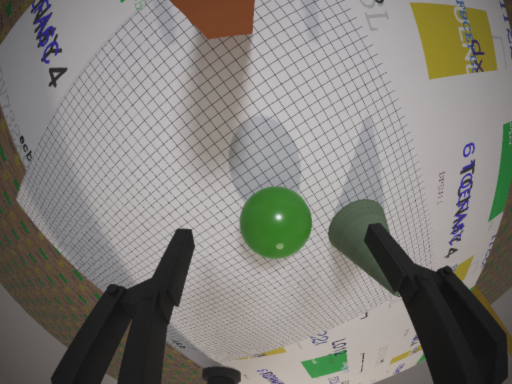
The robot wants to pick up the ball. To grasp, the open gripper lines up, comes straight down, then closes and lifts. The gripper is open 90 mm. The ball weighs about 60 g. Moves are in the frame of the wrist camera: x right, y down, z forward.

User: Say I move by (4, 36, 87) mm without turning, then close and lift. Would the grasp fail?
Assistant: Yes

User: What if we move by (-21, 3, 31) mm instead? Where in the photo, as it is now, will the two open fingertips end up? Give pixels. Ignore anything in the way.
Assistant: (176, 231) and (315, 229)

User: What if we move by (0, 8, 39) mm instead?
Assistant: (209, 238) and (340, 234)

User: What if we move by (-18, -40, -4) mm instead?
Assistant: (157, 156) and (338, 154)

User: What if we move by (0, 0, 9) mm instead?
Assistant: (198, 234) and (359, 229)

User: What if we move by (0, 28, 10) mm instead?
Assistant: (201, 281) and (354, 274)

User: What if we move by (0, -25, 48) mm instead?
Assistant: (211, 188) and (336, 186)

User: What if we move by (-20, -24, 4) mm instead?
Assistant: (160, 190) and (331, 188)

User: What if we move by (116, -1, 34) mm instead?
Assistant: (377, 223) and (455, 215)
